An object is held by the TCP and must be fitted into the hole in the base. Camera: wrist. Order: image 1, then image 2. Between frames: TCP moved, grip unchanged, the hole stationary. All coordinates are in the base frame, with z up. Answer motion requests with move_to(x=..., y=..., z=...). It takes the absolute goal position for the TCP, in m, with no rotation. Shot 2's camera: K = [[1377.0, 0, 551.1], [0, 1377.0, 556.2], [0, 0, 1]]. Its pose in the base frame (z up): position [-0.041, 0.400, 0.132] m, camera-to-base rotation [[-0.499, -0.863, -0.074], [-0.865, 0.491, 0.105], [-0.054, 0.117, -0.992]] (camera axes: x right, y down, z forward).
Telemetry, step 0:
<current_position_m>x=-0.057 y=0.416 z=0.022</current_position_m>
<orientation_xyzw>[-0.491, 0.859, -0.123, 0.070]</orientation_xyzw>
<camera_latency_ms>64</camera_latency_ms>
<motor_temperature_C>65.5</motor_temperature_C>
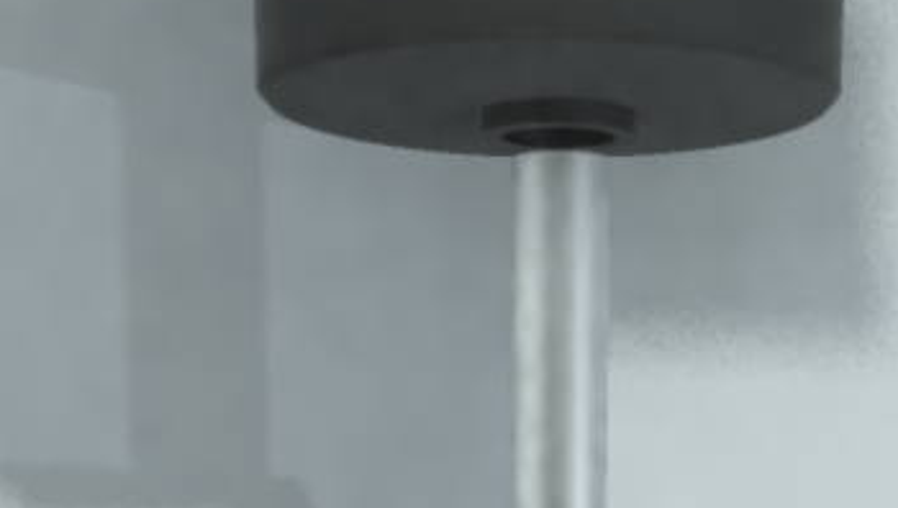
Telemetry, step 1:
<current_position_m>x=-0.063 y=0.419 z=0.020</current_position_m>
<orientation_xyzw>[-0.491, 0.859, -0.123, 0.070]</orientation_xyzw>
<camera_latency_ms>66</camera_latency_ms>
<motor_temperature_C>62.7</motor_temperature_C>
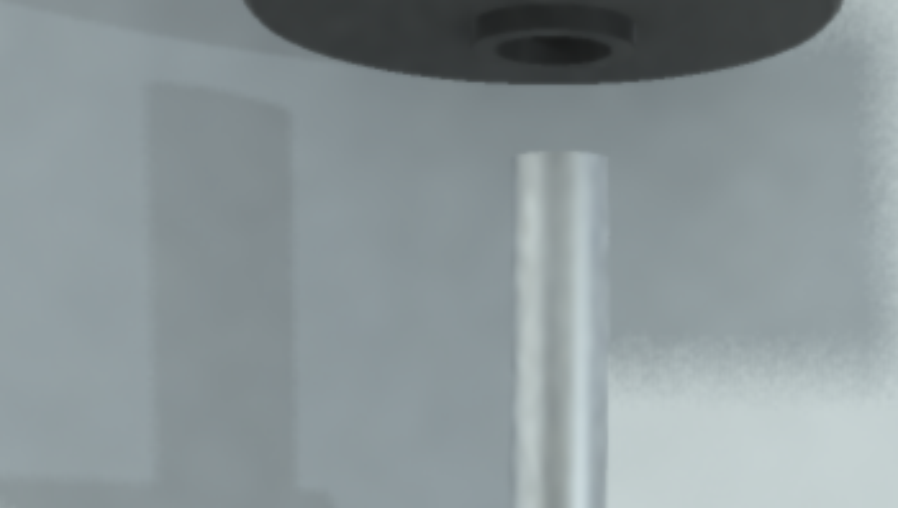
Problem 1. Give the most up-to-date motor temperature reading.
62.7 C
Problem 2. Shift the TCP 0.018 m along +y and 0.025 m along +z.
move_to(x=-0.063, y=0.437, z=0.045)
